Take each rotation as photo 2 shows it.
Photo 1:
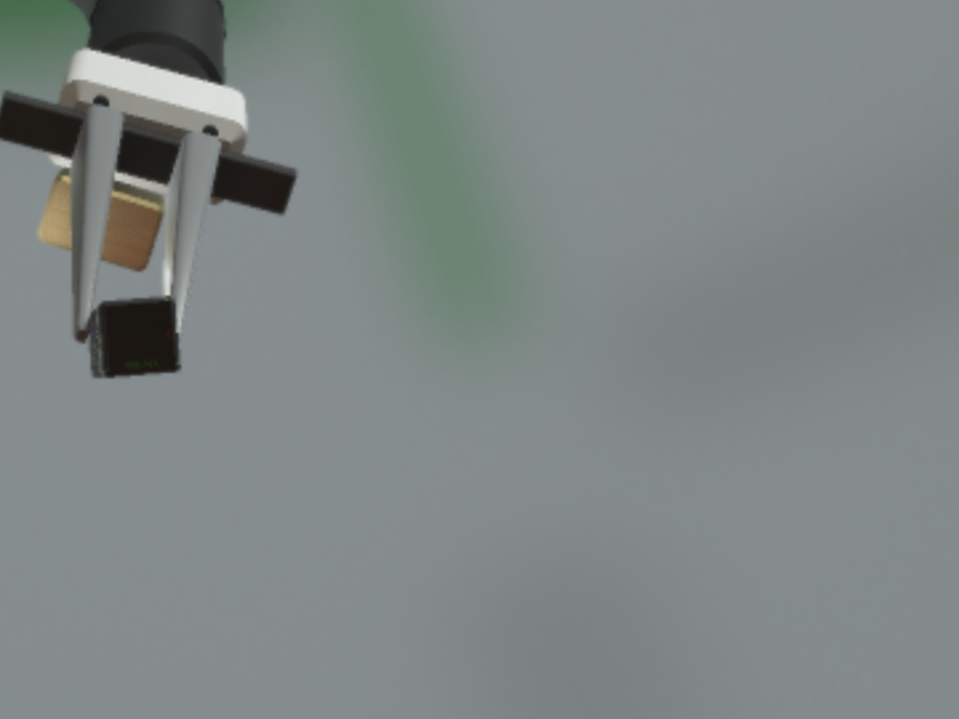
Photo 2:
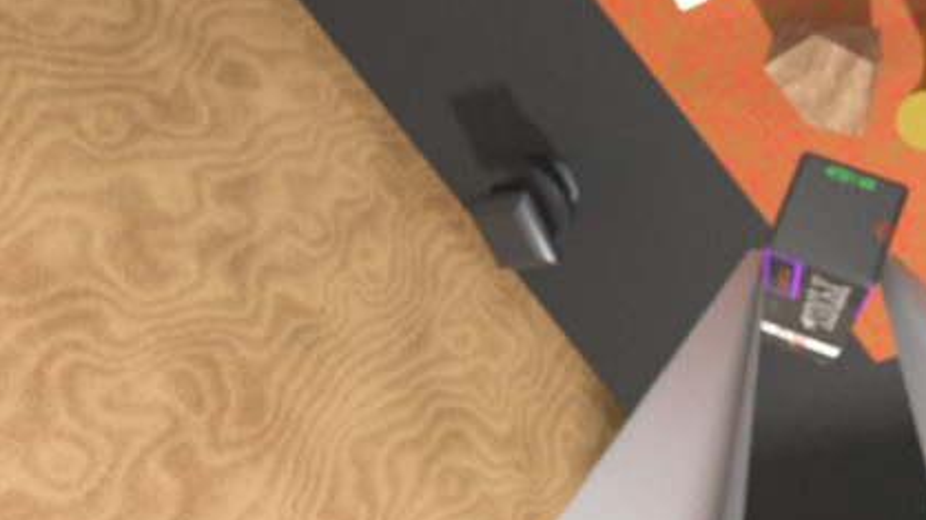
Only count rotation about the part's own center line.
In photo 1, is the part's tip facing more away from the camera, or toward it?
Toward
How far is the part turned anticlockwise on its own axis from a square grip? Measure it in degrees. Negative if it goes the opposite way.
-19
